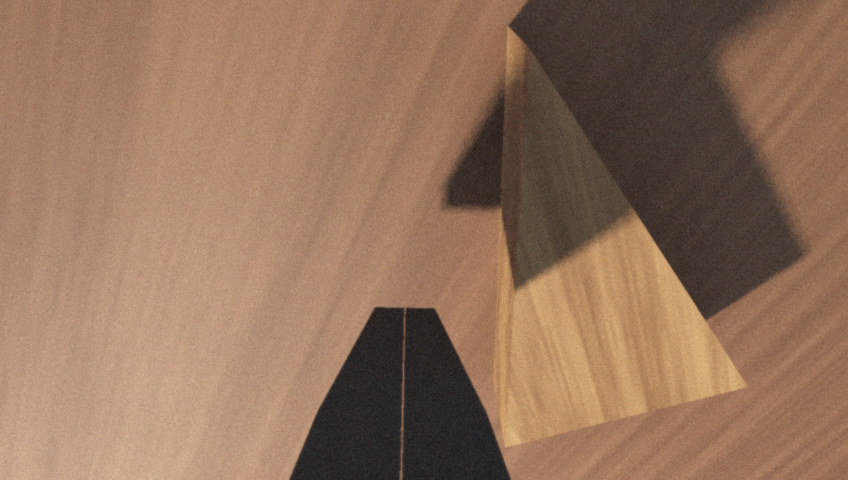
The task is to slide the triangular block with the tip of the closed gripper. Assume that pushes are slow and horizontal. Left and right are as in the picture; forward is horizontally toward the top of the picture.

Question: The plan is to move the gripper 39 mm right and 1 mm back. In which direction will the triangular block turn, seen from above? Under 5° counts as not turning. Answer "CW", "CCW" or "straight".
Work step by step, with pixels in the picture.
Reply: The push goes from (404, 315) to (585, 317).
In the picture, it goes mostly right.
The center of mass is at (584, 295). Projected to the push's height, it's at (593, 315).
The push's line passes through the center of mass.
Pushing right, through the center of mass, slides it with almost no turn.
Answer: straight

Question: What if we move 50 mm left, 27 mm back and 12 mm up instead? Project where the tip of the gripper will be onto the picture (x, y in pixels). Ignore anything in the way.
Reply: (180, 449)

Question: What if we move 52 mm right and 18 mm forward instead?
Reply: (662, 241)

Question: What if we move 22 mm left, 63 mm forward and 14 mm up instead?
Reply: (226, 6)

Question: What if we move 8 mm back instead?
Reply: (405, 345)
